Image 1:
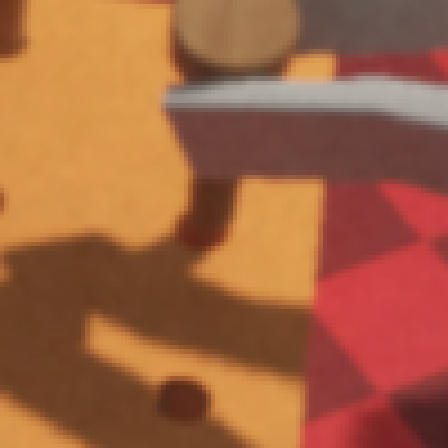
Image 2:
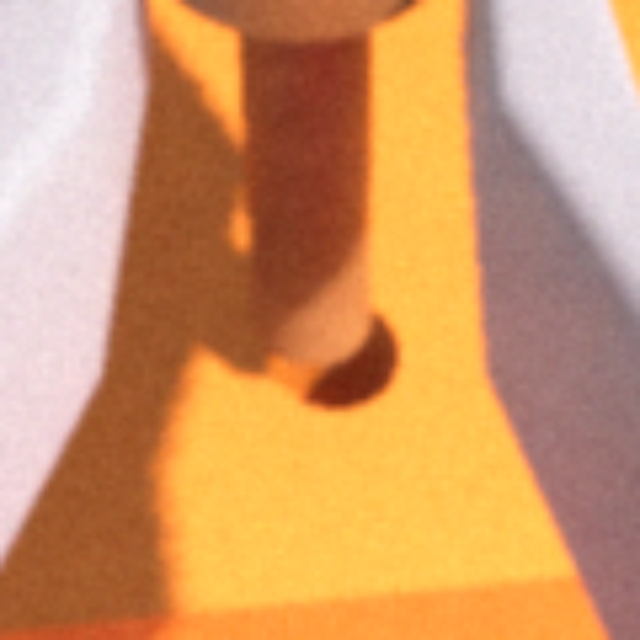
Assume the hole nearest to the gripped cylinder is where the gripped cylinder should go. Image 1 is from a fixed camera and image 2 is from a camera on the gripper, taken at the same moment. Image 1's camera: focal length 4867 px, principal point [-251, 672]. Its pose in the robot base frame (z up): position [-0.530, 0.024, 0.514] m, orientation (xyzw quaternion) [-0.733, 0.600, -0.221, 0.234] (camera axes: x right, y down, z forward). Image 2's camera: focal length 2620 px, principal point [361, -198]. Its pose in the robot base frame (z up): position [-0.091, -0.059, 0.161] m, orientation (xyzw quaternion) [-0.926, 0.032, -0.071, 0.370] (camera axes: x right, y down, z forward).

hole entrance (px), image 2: [333, 351]

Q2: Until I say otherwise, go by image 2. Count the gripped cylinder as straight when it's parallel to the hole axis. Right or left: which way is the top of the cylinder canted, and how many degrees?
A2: Left, 6 degrees
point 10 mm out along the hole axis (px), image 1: [209, 179]
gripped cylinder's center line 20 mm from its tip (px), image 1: [222, 120]
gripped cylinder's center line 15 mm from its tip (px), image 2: [307, 158]
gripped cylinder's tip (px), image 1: [211, 212]
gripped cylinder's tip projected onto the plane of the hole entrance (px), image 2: [302, 367]
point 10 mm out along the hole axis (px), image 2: [350, 258]
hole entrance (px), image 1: [201, 229]
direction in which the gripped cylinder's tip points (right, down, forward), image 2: [0.00, 0.71, 0.71]

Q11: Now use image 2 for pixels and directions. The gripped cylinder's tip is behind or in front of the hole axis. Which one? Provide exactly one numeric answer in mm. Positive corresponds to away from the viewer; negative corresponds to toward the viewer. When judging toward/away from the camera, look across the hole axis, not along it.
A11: -1.5

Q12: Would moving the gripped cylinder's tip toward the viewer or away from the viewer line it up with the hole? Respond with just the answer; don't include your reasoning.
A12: away

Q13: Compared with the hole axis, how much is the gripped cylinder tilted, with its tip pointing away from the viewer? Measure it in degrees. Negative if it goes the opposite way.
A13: 0

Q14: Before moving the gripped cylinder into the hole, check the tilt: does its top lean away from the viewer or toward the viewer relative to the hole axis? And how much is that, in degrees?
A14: 0°
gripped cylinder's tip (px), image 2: [311, 315]
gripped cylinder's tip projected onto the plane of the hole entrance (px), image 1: [206, 240]
